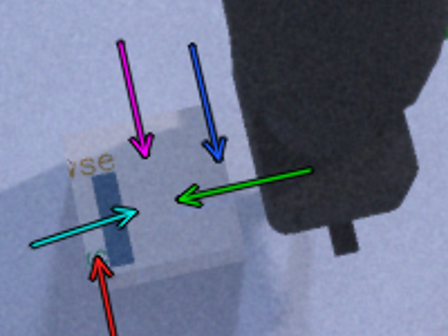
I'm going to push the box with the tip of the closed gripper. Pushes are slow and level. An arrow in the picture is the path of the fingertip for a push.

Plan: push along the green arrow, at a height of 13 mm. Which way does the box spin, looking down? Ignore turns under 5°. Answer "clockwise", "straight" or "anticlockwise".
straight
